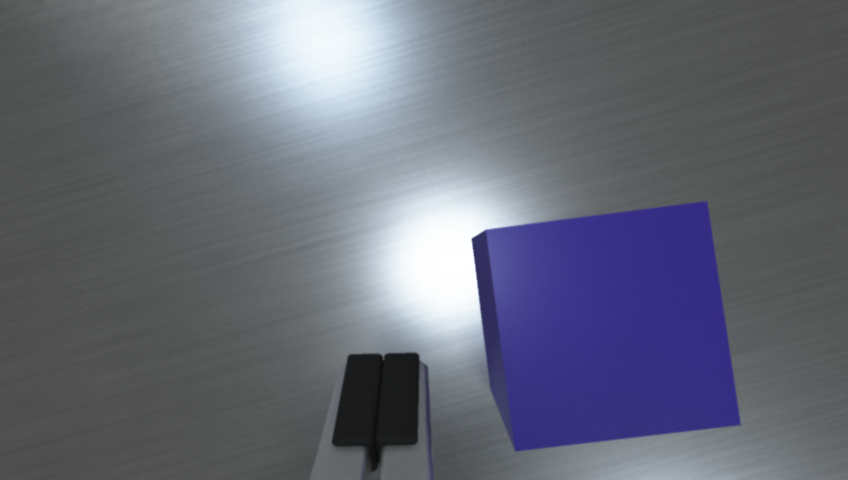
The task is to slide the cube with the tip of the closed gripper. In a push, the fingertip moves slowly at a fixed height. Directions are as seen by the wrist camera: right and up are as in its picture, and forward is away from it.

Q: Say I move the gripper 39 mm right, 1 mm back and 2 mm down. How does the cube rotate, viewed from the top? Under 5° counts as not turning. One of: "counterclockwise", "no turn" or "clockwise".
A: counterclockwise

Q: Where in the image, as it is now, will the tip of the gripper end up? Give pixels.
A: (605, 383)

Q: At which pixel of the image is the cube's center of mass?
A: (579, 313)

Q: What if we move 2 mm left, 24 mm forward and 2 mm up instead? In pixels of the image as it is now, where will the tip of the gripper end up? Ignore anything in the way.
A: (383, 329)
